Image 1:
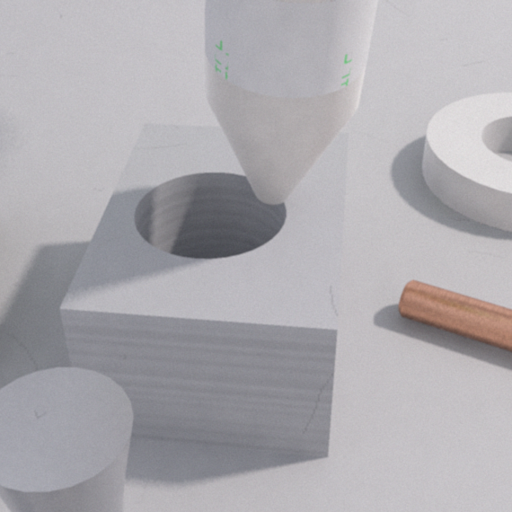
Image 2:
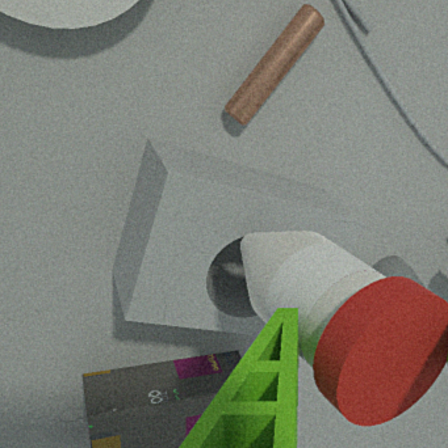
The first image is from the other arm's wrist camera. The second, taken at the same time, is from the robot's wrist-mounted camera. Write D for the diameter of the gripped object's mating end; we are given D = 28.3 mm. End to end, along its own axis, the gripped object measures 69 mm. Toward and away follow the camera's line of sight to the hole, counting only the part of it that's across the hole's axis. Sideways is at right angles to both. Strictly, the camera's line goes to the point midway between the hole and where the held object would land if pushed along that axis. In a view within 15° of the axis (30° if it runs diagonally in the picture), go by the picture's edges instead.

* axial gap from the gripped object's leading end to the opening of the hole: 0.18 cm
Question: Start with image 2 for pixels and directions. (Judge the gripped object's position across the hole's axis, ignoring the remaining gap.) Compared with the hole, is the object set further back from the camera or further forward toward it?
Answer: Further forward
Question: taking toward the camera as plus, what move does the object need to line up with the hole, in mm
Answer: -12.1 mm
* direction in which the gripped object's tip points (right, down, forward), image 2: [-0.55, -0.45, 0.70]
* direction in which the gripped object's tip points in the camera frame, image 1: [-0.04, 0.68, 0.73]
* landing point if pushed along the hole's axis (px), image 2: (248, 241)
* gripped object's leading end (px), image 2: (250, 243)
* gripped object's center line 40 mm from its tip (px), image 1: (288, 18)
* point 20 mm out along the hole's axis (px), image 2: (274, 309)
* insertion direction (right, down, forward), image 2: [-0.39, -0.51, 0.77]
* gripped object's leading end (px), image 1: (272, 192)
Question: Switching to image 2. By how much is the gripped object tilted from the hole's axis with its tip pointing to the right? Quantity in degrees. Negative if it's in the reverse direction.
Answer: -9
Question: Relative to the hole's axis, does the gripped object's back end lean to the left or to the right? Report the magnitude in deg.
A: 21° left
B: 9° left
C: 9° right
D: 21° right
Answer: C
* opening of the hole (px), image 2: (252, 277)
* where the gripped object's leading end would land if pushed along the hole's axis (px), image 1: (272, 199)
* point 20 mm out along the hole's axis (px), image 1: (206, 124)
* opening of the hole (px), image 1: (210, 212)
